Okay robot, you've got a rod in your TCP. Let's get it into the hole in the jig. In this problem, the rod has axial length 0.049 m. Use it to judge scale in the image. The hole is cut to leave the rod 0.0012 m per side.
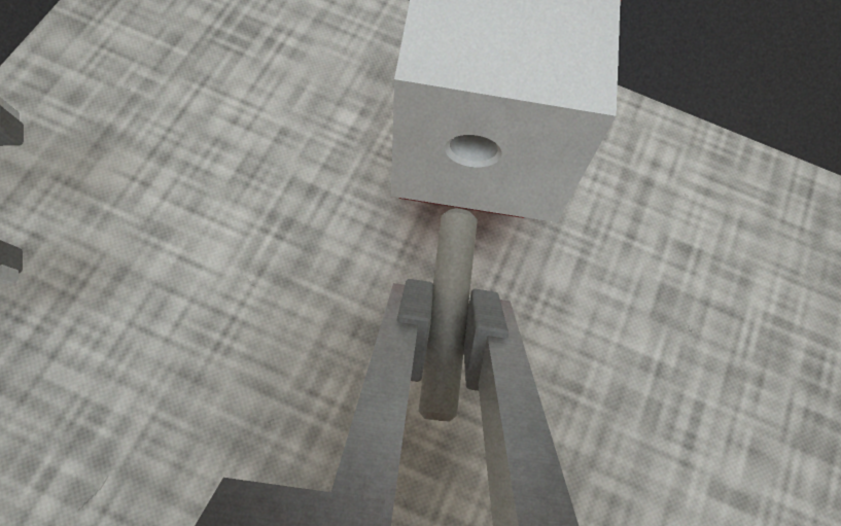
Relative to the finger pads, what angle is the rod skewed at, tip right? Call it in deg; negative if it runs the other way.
-2

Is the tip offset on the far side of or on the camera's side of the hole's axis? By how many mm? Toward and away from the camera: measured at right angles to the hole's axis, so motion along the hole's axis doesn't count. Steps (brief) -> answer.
Tip at (459, 212), hole at (473, 151)
Gap along the axis ≈ 10.1 mm
Pushed straight in, it lands at (464, 176)
Its miss has a component of 25.9 px away from the camera
Scale that way ≈ 2.25 px/mm
Offset = 25.9 / 2.25 = 11.5 mm
So: far side, 11.5 mm

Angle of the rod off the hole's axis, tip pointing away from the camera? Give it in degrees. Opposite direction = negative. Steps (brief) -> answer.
Tip at (459, 212)
30 mm back along its center line: (446, 335)
If it were straight, that would be at (443, 331)
The difference has a component of 6.0 px away from the camera
At about 1.32 px/mm, that's 6.0 / 1.32 = 4.5 mm
Its tail end leans asin(4.5 / 30) = 9° that way, so its tip points towards the camera
So: -9

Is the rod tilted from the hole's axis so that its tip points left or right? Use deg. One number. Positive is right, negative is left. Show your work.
Tip at (459, 212)
30 mm back along its center line: (446, 335)
If it were straight, that would be at (443, 331)
The difference has a component of 3.2 px right
At about 4.41 px/mm, that's 3.2 / 4.41 = 0.7 mm
Its tail end leans asin(0.7 / 30) = 1° that way, so its tip points left
So: -1
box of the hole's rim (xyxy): [449, 137, 497, 164]
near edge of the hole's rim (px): (475, 137)
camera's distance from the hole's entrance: 15.5 cm
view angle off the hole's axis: 57 degrees
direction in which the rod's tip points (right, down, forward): [0.11, -0.97, 0.24]
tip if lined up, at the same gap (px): (468, 189)
